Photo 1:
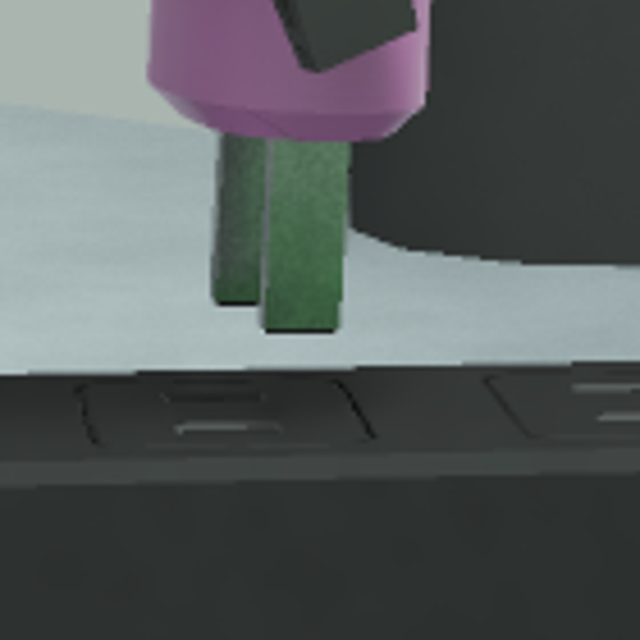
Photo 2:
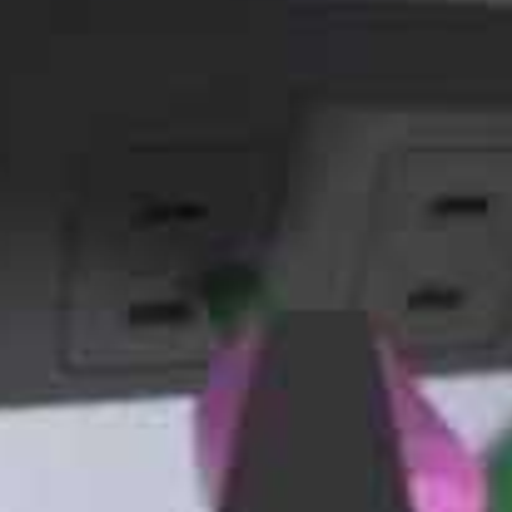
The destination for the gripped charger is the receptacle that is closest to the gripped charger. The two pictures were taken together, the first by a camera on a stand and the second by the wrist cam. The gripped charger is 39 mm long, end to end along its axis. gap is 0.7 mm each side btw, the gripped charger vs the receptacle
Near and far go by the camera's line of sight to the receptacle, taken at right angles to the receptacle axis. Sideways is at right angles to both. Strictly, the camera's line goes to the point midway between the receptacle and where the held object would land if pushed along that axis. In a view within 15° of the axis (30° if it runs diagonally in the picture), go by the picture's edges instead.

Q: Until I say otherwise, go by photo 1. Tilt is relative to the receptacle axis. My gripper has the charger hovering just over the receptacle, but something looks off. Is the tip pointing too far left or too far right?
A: Too far left.
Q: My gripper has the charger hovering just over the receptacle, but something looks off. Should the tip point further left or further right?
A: Further right.
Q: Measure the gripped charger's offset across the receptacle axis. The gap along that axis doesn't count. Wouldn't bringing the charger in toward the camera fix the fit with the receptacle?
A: No
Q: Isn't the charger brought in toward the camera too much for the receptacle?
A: Yes
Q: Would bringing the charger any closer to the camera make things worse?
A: Yes
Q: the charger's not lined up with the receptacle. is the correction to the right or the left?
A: to the left
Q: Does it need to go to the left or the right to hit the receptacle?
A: left
